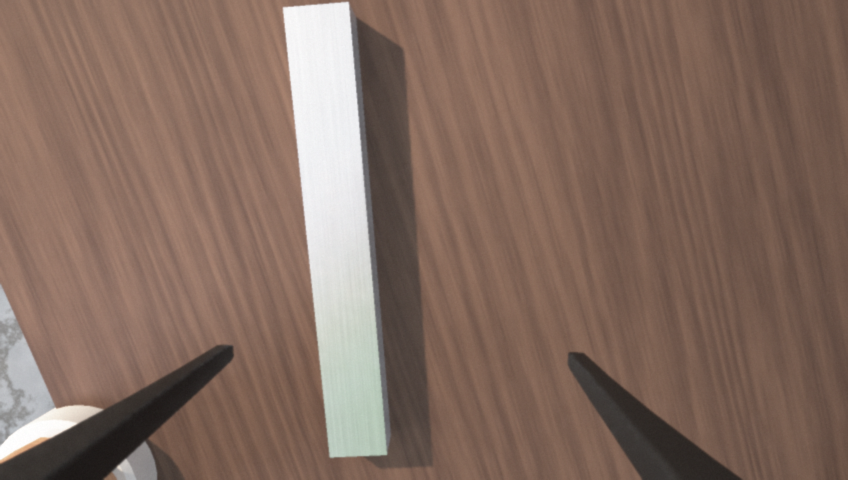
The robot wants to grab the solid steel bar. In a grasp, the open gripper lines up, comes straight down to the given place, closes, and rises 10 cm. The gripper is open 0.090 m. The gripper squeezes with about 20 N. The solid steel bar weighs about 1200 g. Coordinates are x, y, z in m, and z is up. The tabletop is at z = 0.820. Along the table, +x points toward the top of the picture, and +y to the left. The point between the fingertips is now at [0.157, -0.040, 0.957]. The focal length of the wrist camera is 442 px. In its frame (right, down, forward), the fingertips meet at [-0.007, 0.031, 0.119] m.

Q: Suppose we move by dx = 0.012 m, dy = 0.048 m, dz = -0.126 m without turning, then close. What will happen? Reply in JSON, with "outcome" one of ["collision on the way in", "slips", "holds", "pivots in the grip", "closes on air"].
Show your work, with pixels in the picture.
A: Open fingertips: [251, 242] and [413, 244]
Their height above the table: 0.011 m
Way in: clear.
The fingers overlap it by 0.009 m from their tips.
Width at the pads: 0.032 m
Once gripped, the pads press on it about 5° from head-on.
Weight: about 1200 g
Center of mass: [342, 243], 0.001 m horizontally from the middle of where it's gripped
The pads can hold that.
Answer: {"outcome": "holds"}
